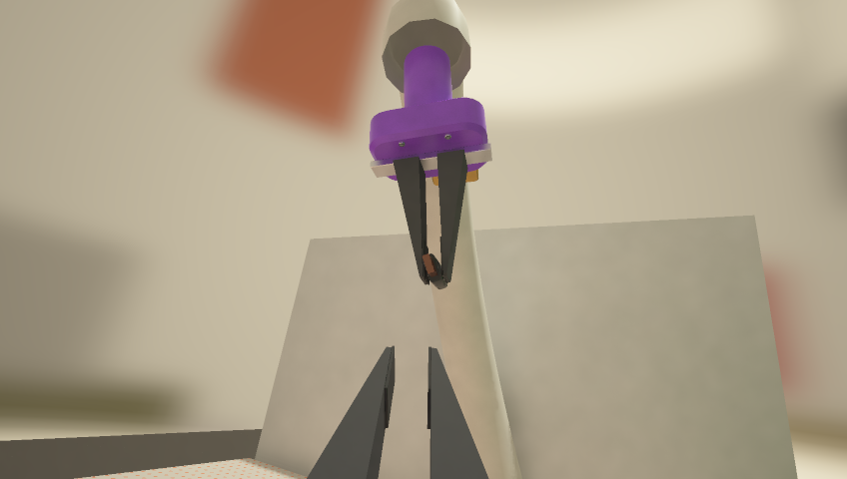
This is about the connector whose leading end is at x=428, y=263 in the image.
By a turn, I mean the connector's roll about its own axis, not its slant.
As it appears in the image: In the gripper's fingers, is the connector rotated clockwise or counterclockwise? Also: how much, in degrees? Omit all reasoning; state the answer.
Counterclockwise, 15°
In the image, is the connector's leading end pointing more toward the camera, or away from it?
Toward
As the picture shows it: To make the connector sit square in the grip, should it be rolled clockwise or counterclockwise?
Clockwise
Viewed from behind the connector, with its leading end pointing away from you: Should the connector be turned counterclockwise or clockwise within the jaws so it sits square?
Counterclockwise
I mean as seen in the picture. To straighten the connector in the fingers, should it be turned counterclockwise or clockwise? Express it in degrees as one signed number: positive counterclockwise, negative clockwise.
-15
